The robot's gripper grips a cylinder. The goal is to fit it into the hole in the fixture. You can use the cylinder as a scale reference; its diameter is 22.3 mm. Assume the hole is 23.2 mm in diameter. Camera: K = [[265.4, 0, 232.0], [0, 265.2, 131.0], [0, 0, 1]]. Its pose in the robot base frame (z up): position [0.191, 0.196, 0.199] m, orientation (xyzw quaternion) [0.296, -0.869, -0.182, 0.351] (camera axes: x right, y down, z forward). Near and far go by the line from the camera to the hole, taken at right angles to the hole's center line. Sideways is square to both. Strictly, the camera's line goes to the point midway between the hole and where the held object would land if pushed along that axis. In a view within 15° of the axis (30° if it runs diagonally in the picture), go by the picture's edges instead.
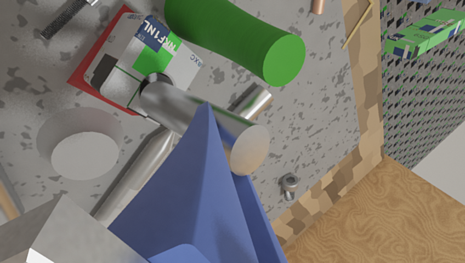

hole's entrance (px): x=158, y=91
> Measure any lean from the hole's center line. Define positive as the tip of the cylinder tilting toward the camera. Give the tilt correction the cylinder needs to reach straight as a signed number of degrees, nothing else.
-2
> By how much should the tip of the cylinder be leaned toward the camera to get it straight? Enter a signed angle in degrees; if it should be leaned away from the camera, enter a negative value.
-2°
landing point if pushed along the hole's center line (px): x=152, y=95
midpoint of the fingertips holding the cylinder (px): x=220, y=130
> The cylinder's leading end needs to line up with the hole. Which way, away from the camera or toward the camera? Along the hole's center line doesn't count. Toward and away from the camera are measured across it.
away
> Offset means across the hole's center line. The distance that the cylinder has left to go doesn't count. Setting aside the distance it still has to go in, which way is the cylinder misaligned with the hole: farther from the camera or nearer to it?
Nearer
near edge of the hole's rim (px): x=143, y=82
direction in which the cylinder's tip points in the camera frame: [-0.66, -0.34, 0.67]
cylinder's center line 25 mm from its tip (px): x=179, y=111
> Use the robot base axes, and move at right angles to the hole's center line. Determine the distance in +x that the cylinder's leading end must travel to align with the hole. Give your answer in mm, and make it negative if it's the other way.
-2
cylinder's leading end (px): x=157, y=99
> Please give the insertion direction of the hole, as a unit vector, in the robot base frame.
[0.00, 0.22, -0.98]
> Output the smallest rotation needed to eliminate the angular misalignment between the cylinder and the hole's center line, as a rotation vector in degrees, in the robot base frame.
[-1, 2, 0]
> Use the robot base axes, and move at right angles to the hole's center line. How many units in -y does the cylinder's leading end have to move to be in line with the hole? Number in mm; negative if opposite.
4
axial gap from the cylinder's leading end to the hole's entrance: 8 mm
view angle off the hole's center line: 28°
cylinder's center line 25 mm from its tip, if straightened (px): x=177, y=111
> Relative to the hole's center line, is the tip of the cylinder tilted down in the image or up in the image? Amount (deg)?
1° down
